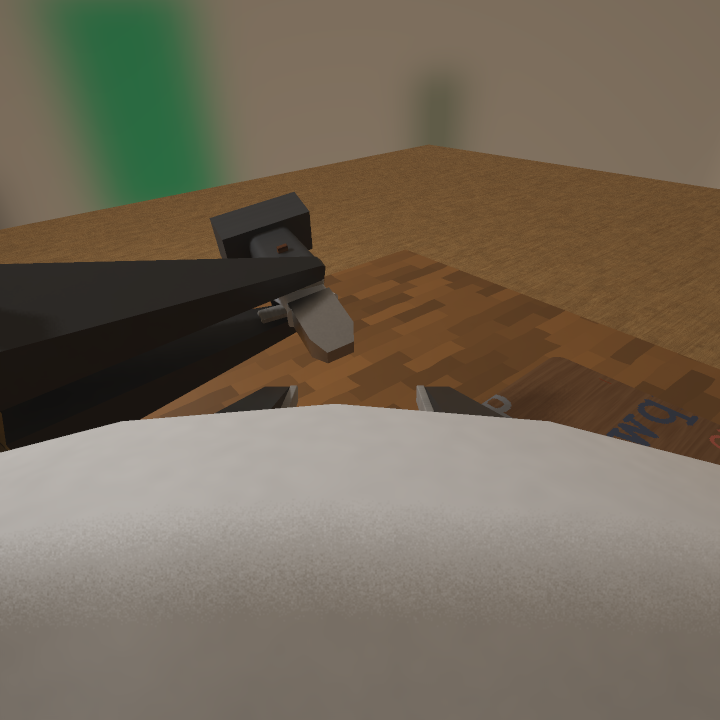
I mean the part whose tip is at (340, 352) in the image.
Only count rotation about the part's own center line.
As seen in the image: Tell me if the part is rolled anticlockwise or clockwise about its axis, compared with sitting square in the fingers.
Anticlockwise
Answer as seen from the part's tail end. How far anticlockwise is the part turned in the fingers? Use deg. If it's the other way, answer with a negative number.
-8
